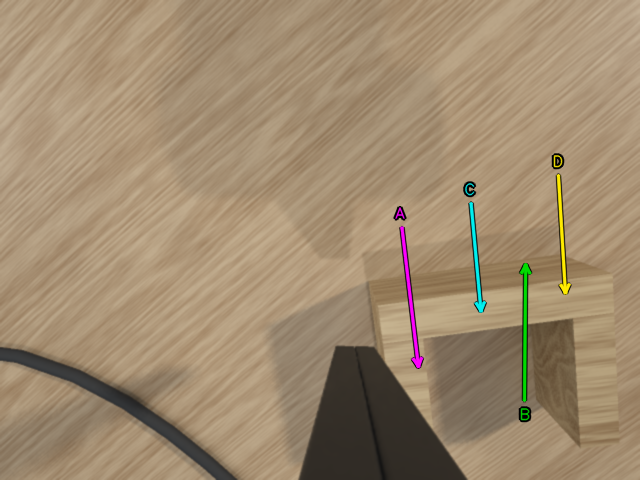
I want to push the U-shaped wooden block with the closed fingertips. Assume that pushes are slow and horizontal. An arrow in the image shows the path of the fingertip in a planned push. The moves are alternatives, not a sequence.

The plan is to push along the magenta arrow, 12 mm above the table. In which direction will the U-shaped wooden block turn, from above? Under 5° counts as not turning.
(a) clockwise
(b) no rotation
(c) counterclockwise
c

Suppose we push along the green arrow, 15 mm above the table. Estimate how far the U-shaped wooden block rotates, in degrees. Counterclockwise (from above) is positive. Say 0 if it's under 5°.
13
